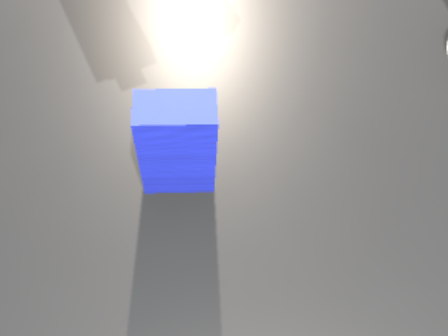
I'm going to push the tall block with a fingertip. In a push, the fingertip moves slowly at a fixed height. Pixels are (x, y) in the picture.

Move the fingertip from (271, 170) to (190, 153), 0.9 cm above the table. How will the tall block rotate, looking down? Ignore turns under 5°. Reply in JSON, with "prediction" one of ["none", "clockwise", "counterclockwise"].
{"prediction": "counterclockwise"}
